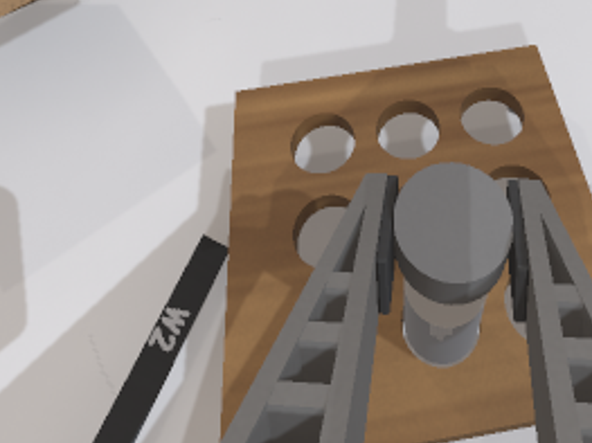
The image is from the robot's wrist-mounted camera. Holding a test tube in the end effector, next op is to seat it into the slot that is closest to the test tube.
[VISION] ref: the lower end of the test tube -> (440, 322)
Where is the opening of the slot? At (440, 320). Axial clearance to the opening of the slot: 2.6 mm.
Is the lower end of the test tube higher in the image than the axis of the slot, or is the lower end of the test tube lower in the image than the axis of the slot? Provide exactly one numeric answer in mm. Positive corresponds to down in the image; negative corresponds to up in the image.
1.0

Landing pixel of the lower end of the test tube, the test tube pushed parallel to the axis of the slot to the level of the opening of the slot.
(440, 326)

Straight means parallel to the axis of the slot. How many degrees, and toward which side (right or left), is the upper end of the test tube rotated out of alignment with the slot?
3° to the right

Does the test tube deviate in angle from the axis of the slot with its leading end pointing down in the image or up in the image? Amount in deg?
2° down

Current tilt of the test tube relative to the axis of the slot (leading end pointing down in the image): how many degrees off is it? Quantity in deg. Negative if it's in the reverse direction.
2

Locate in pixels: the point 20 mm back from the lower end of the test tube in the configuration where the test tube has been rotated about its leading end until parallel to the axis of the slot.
(439, 290)

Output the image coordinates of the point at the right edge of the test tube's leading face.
(473, 322)

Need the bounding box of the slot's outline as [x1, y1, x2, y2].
[401, 277, 480, 367]
